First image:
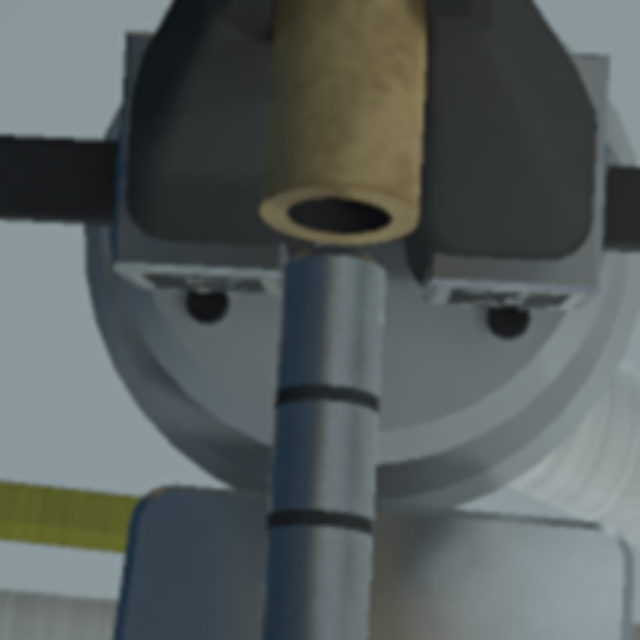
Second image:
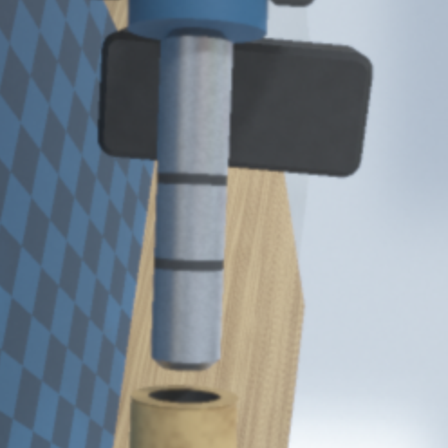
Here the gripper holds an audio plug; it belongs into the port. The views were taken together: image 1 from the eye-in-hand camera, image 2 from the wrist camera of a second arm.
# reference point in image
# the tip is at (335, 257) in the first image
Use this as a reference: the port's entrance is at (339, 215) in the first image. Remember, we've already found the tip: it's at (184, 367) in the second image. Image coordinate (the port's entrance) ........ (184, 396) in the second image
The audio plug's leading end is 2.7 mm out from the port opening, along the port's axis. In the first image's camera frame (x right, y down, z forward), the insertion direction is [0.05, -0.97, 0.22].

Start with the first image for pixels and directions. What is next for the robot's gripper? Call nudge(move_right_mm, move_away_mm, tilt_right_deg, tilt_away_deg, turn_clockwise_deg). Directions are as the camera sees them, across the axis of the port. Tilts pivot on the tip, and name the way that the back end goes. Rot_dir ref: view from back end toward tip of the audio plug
nudge(0.1, -0.1, 0, 0, 0)
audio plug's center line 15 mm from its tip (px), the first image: (321, 494)
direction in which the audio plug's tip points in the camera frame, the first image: [0.05, -0.97, 0.22]
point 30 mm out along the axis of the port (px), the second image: (196, 63)
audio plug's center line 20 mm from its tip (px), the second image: (192, 145)
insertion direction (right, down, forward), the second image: [-0.04, 1.00, 0.09]
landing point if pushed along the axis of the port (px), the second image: (183, 396)
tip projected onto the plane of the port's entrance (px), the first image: (338, 216)
